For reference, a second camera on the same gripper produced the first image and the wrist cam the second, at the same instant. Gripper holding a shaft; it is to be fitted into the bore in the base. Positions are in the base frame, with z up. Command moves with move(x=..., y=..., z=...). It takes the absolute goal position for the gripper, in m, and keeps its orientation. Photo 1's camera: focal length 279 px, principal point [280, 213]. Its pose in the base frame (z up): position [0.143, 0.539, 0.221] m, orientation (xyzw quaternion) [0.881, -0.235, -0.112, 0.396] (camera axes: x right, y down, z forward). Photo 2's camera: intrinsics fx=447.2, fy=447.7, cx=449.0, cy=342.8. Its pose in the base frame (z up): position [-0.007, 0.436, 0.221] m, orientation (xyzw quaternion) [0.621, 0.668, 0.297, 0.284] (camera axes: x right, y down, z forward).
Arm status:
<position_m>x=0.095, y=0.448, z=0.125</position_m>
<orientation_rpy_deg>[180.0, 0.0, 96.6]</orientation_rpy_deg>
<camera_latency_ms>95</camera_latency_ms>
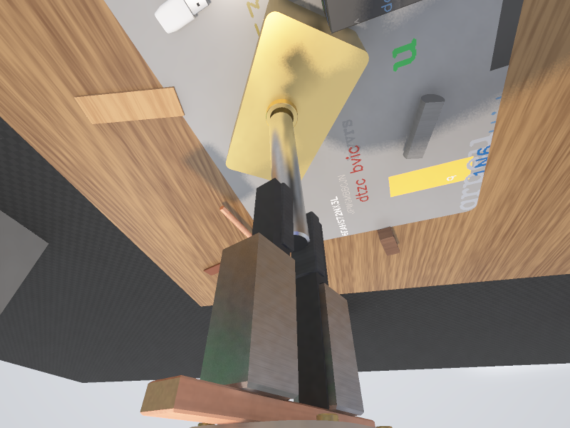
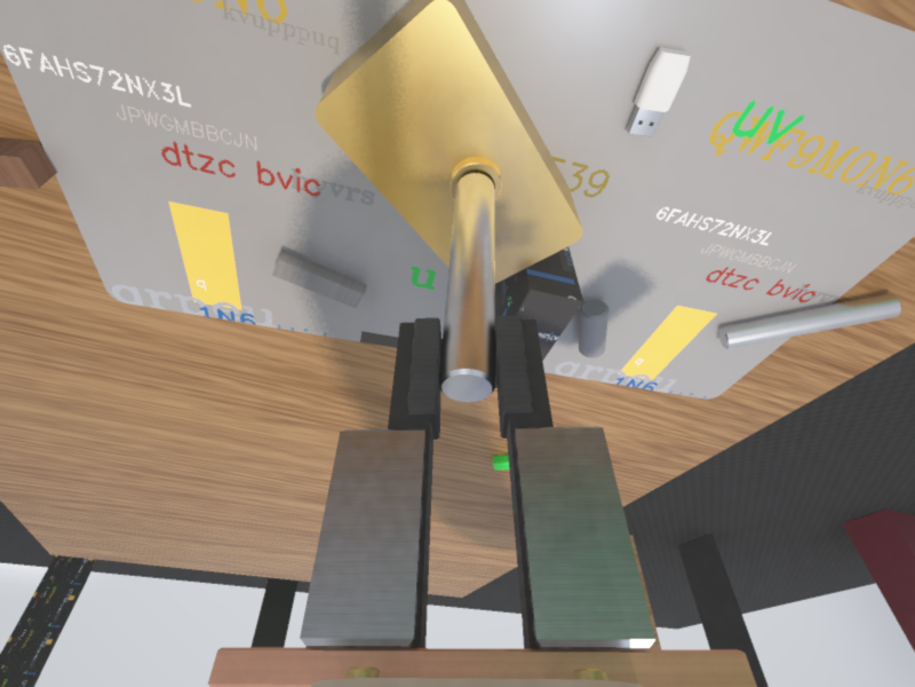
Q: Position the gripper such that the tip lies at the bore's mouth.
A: move(x=0.096, y=0.449, z=0.122)
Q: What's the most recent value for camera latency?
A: 95 ms
